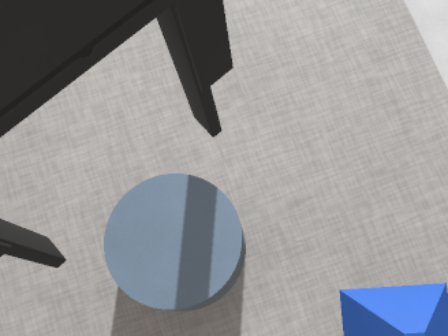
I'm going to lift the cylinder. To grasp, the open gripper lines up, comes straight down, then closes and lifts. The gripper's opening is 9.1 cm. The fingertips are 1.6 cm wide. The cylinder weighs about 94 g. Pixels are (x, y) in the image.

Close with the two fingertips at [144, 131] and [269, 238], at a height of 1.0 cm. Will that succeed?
No.
